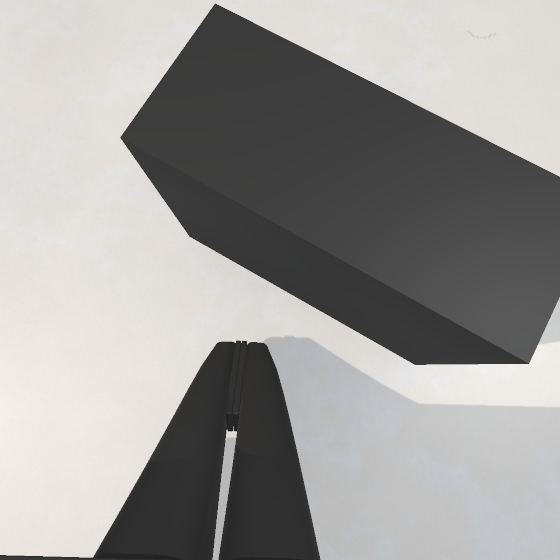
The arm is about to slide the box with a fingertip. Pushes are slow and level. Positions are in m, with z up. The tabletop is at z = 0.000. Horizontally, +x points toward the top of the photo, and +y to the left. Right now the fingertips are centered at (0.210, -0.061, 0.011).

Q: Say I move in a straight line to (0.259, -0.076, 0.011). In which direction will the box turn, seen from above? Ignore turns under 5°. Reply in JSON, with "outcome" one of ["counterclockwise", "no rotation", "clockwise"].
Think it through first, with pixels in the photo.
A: The push goes from (242, 349) to (299, 174).
In the photo, it goes mostly up.
The center of mass is at (336, 223). Projected to the push's height, it's at (328, 244).
The push's line passes left of the center of mass.
Pushing up, left of the center of mass, turns it clockwise.
Answer: {"outcome": "clockwise"}

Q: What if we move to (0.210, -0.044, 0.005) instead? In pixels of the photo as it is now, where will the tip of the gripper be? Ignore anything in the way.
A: (184, 350)

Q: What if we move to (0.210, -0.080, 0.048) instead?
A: (331, 341)

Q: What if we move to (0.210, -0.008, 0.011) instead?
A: (38, 349)

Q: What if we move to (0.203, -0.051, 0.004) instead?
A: (209, 377)
